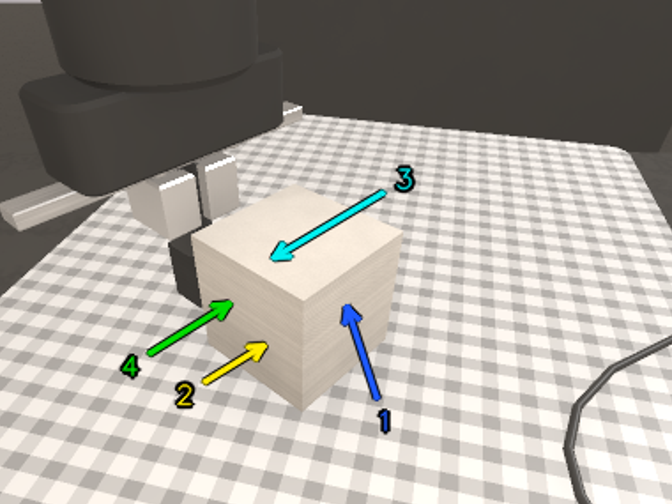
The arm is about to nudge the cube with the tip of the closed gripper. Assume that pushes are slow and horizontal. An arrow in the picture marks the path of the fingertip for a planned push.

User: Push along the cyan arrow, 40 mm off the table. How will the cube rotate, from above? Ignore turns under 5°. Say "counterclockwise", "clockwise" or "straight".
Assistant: counterclockwise
